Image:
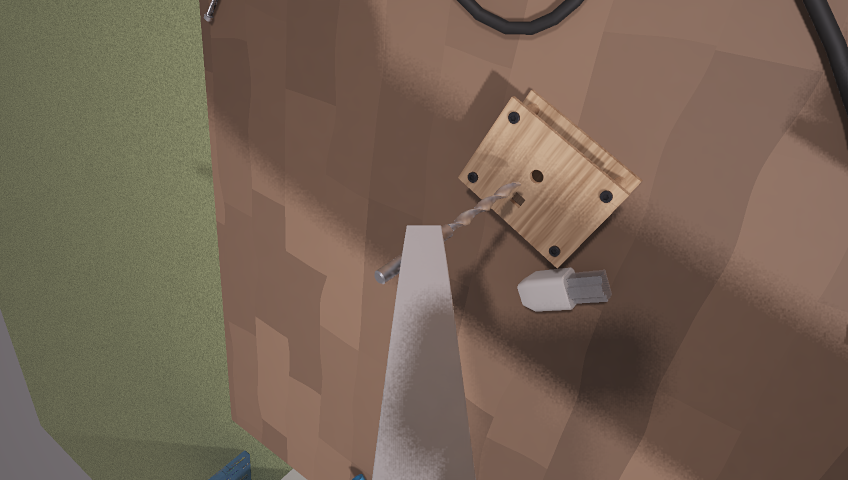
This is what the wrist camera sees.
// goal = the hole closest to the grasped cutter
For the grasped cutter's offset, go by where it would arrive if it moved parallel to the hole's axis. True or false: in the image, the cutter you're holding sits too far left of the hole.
True
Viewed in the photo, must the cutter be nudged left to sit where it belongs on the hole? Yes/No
No
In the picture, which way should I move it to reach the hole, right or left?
right
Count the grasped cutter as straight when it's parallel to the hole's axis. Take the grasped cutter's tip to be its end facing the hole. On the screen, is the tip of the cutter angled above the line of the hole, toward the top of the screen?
Yes
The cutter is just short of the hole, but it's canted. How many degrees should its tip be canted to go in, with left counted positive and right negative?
+8.6°
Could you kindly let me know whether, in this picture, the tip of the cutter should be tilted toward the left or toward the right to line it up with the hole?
The tip should be tilted toward the left.
